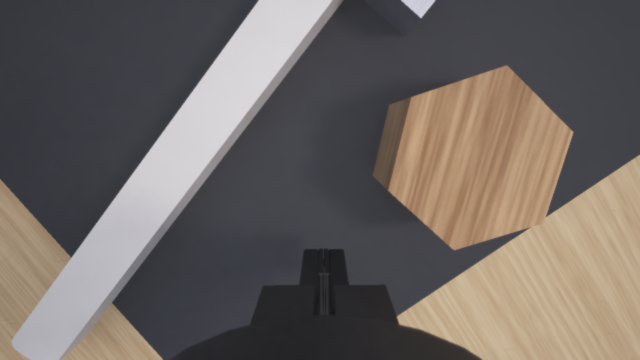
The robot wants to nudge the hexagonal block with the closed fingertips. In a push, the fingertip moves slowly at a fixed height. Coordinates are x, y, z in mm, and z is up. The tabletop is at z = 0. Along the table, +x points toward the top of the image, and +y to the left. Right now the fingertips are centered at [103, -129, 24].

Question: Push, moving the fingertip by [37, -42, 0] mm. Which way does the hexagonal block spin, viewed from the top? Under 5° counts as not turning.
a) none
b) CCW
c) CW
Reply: a

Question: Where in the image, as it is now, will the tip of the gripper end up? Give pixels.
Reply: [420, 189]

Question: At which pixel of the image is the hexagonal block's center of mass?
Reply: [457, 157]

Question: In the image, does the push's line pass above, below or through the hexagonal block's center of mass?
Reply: Through it

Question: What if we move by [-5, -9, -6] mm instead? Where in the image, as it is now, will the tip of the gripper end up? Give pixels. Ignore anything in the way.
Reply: [342, 272]

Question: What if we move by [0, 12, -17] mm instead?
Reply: [300, 254]
